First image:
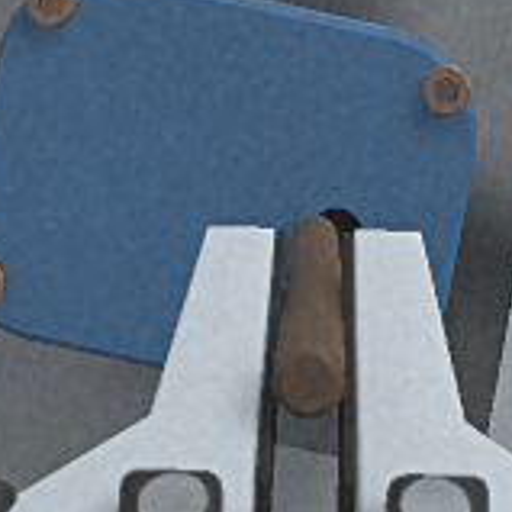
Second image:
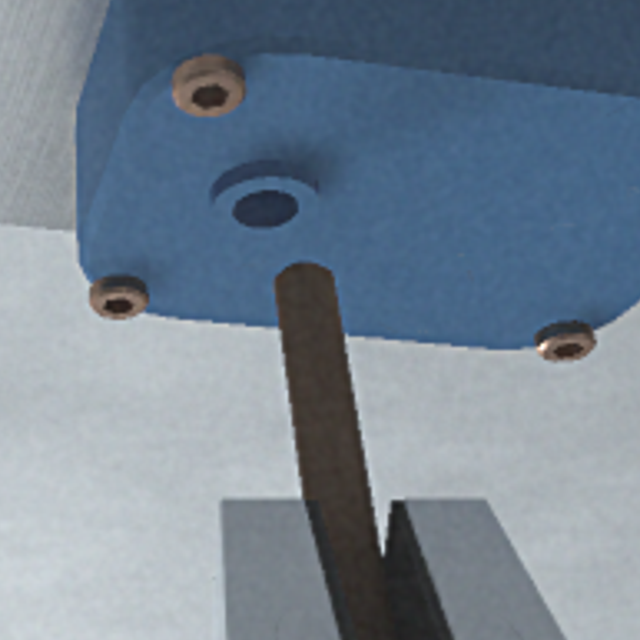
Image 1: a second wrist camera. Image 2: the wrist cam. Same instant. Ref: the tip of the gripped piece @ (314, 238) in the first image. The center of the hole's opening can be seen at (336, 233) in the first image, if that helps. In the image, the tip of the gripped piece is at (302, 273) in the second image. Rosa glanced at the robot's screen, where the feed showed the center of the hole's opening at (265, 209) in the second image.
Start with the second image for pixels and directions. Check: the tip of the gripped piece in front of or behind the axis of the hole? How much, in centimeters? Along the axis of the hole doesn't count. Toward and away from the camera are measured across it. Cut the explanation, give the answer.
Behind, 0.12 cm
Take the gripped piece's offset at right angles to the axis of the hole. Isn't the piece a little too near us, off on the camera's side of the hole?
No
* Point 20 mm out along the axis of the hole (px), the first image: (338, 272)
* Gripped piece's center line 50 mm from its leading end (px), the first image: (309, 376)
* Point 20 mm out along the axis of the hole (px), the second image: (293, 412)
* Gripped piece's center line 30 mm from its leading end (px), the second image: (356, 625)
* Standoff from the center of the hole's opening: 0.64 cm
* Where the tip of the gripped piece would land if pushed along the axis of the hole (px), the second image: (293, 213)
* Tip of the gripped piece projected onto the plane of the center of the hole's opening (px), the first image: (314, 227)
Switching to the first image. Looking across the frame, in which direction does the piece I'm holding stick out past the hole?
To the left.
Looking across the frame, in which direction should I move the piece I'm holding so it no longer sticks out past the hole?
To the right.
